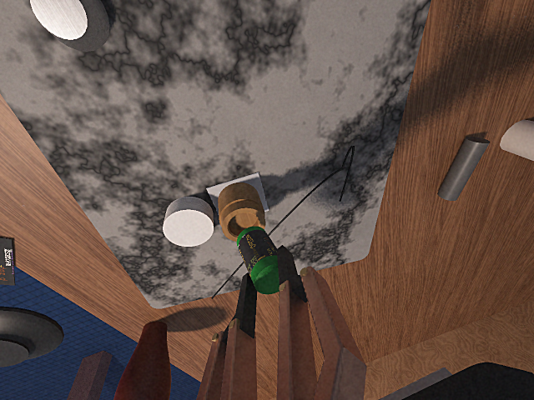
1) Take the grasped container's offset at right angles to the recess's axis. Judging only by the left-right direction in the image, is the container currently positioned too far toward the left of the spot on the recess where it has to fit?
No
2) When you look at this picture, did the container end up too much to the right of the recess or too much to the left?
right
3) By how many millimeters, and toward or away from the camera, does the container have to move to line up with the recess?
4 mm away from the camera.
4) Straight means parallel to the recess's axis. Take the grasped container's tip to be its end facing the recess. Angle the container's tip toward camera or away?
toward
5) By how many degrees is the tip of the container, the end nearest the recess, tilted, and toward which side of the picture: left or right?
9.7° to the left
